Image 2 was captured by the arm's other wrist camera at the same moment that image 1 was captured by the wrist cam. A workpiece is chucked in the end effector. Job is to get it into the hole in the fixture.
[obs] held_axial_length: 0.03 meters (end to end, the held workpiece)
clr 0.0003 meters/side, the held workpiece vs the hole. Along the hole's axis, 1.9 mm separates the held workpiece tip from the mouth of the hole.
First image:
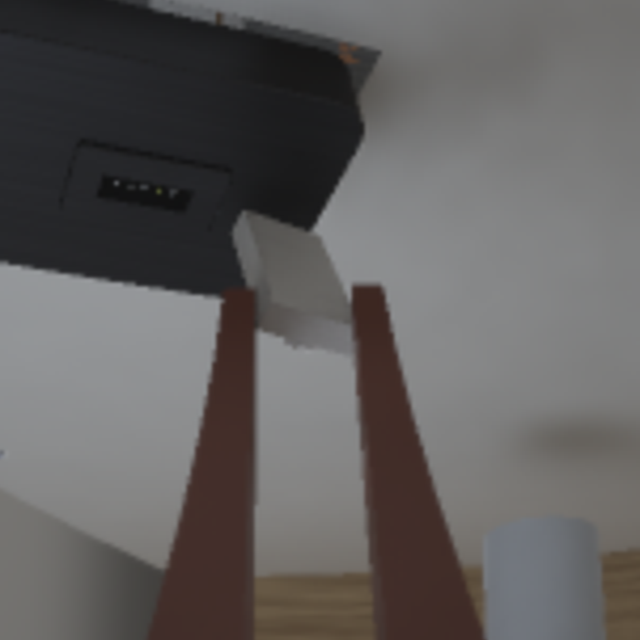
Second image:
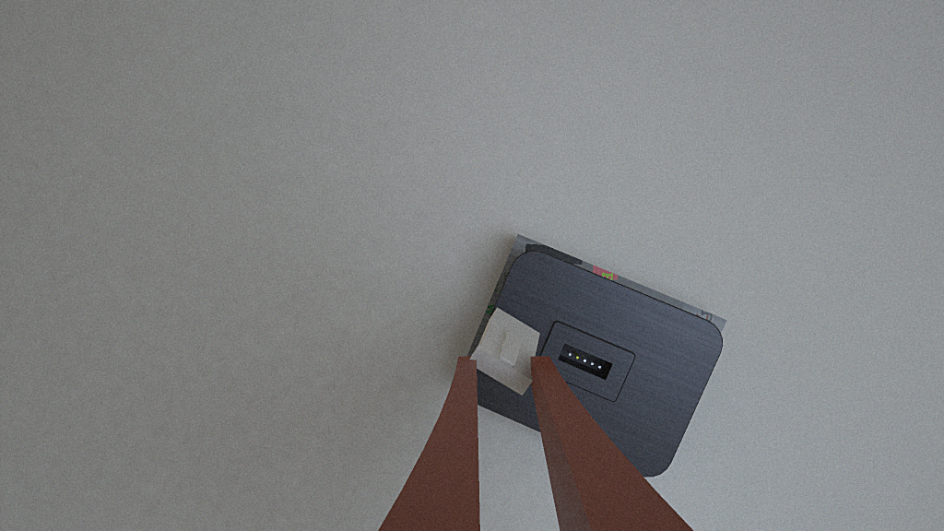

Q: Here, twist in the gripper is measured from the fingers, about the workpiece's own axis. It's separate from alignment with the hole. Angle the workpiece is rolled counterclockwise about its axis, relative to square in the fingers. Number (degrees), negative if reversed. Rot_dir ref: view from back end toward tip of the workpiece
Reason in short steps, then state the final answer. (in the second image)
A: Across its tip, its midline runs from (493, 313) to (535, 338)
Square in the fingers, that would run from (490, 323) to (539, 327)
So it's rolled about 29° clockwise
Answer: -29
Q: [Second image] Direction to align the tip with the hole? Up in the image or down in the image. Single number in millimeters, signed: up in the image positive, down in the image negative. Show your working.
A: Tip at (514, 325), hole at (585, 361)
Gap along the axis ≈ 1.9 mm
Pushed straight in, it lands at (514, 325)
Its miss has a component of 35.4 px up in the image
Scale that way ≈ 3.17 px/mm
Offset = 35.4 / 3.17 = 11.2 mm
Answer: -11.2
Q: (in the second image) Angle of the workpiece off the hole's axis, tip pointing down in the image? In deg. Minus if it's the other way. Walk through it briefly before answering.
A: Tip at (514, 325)
20 mm back along its center line: (505, 354)
If it were straight, that would be at (512, 335)
The difference has a component of 20.2 px down in the image
At about 3.56 px/mm, that's 20.2 / 3.56 = 5.7 mm
Its back end leans asin(5.7 / 20) = 17° that way, so its tip points up in the image
Answer: -17
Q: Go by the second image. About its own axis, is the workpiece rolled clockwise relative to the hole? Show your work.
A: Across its tip, its midline runs from (493, 313) to (535, 338)
Matched to the hole, that would run from (491, 316) to (537, 335)
So it's rolled about 9° clockwise
Answer: Yes
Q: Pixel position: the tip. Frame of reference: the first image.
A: (275, 233)
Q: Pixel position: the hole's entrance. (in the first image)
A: (144, 194)
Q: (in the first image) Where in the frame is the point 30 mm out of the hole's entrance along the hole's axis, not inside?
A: (147, 334)
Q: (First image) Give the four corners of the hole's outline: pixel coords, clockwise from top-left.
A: (103, 174), (194, 191), (185, 213), (95, 197)
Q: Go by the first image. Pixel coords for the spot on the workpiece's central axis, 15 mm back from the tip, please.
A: (292, 278)
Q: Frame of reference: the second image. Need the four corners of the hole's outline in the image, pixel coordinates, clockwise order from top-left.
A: (564, 343), (613, 363), (605, 380), (557, 359)
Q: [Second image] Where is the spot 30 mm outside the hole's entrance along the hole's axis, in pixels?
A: (595, 383)
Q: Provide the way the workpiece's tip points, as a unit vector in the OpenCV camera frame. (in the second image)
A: [0.19, -0.32, 0.93]
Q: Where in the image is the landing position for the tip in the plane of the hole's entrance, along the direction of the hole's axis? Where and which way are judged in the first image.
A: (274, 225)
